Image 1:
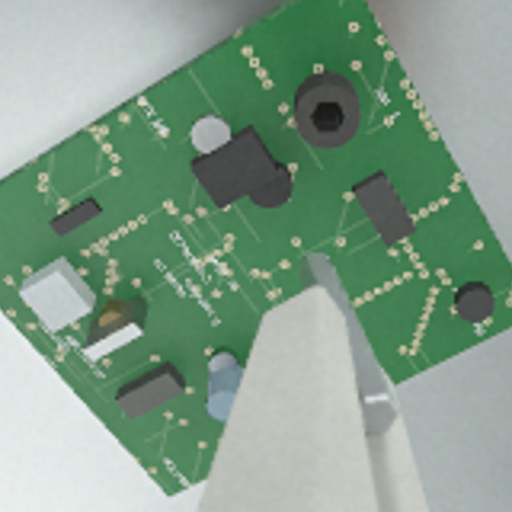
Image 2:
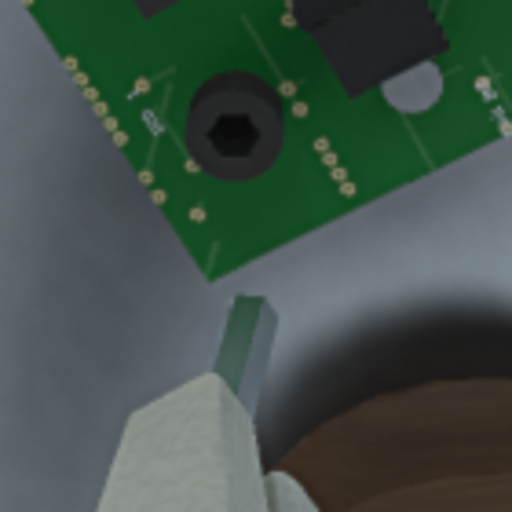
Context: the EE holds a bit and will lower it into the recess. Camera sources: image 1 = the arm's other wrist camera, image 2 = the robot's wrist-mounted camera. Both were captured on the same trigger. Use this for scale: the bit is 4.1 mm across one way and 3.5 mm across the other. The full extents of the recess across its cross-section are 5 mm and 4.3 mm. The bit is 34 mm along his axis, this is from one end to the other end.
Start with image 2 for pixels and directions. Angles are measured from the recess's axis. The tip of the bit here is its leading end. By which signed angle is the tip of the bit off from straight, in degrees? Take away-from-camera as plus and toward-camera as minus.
-7.2°
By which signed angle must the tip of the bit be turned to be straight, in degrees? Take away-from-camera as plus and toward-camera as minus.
+7.2°
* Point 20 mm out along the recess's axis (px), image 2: [223, 222]
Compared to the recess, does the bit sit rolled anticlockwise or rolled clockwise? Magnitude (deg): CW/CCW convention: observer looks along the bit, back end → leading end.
Anticlockwise, 1.8°
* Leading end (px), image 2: [251, 314]
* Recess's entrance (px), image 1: [327, 117]
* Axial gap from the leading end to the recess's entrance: 40 mm
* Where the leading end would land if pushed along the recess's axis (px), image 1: [306, 131]
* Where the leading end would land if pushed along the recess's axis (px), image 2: [265, 117]
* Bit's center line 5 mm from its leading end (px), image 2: [240, 354]
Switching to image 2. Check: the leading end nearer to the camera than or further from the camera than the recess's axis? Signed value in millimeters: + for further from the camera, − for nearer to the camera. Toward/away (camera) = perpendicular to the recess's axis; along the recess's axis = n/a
-2
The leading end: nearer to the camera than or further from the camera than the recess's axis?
Nearer
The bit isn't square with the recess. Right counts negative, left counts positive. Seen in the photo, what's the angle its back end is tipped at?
6.3°
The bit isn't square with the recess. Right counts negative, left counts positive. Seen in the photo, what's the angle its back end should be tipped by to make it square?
-6.3°
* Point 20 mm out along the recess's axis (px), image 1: [334, 175]
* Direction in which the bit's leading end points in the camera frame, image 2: [0.17, -0.65, 0.74]
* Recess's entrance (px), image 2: [233, 136]
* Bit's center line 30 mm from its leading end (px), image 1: [368, 395]
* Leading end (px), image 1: [315, 267]
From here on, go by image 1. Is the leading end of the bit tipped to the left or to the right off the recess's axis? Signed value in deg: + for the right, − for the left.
-7.4
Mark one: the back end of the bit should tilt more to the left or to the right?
left
